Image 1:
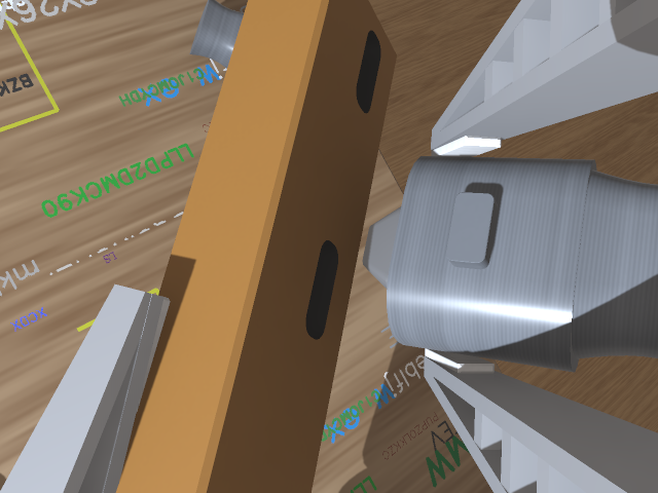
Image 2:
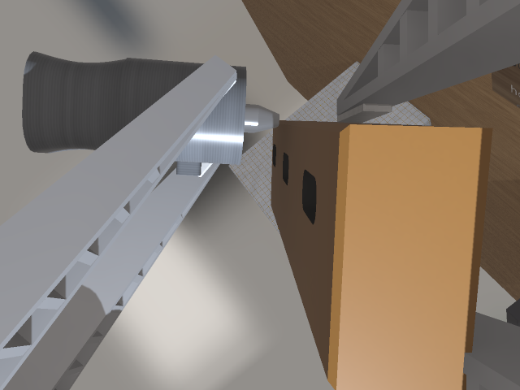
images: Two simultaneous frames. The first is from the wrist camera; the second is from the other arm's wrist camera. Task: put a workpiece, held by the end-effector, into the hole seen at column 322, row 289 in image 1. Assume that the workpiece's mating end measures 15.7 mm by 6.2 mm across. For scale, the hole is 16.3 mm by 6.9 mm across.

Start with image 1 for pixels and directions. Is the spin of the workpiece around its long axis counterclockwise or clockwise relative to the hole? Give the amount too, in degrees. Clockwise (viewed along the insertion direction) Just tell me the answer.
Counterclockwise, 5 degrees
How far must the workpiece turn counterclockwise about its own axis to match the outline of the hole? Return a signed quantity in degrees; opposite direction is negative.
-5
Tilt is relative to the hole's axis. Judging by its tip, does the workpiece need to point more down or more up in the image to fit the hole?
down
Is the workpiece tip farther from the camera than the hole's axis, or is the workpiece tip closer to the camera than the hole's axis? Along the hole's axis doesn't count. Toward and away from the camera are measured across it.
Farther
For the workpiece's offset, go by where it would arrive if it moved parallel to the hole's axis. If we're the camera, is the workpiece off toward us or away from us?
away from us
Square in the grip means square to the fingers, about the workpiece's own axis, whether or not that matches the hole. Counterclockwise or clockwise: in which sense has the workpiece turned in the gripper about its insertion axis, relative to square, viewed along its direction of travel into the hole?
Clockwise
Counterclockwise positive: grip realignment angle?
+17°
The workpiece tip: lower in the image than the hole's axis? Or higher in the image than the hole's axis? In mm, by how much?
Higher, 8 mm
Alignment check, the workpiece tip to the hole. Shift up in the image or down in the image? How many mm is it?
Down, 8 mm
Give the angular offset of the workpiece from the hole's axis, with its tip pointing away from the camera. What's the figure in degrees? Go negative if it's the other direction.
-1
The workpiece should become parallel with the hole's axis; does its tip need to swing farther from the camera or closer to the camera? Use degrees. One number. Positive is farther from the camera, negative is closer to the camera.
1
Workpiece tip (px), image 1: [368, 246]
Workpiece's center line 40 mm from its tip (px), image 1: [607, 268]
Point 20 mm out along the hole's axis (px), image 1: [442, 295]
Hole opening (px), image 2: [285, 168]
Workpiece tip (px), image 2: [277, 120]
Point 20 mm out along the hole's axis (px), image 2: [200, 166]
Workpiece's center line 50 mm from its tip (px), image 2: [76, 107]
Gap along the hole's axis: 1 mm
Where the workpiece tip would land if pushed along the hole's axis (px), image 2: [282, 121]
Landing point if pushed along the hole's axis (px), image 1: [361, 246]
